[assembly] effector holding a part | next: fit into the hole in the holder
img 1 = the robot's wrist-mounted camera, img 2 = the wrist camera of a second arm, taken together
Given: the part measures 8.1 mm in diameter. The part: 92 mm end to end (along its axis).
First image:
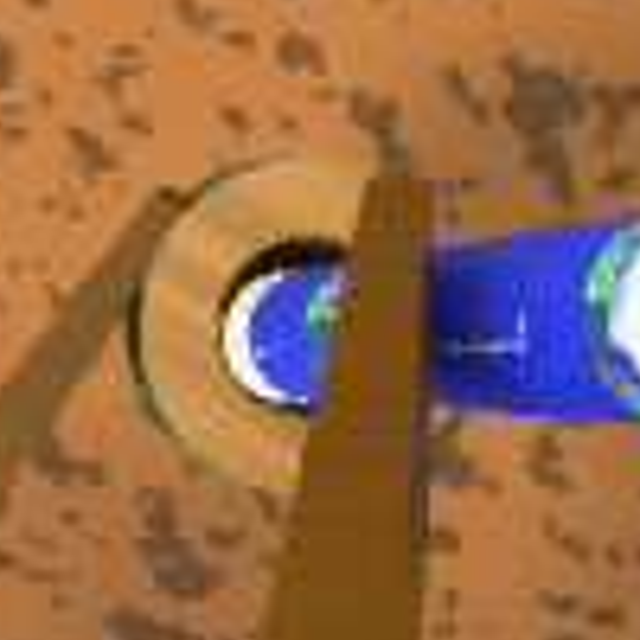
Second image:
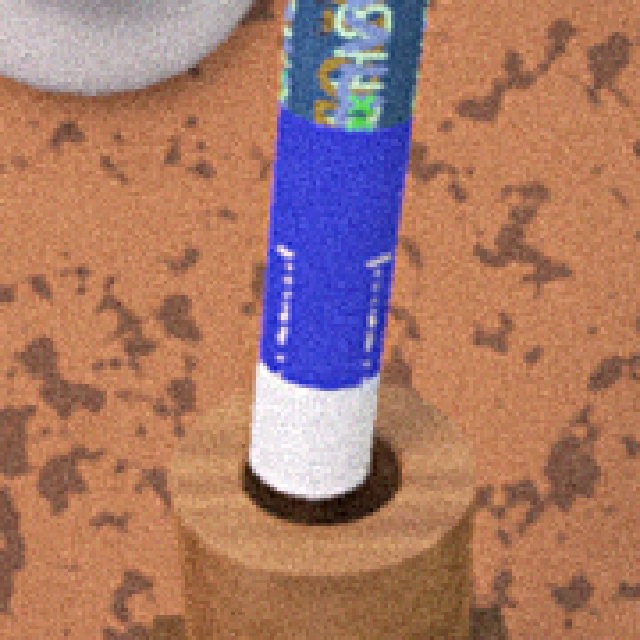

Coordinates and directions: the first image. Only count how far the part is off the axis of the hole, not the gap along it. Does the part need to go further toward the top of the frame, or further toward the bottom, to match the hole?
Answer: Further toward the top

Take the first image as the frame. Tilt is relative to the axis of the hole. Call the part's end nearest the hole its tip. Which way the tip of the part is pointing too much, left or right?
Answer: It points too much to the left.

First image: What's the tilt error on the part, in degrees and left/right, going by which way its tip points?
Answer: 9° left

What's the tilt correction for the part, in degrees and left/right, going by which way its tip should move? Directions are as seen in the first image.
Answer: 9° right

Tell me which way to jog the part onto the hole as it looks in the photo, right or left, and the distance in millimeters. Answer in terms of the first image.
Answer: Right, 1.6 millimeters

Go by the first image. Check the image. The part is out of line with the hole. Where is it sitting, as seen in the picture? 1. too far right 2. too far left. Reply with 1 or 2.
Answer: 2
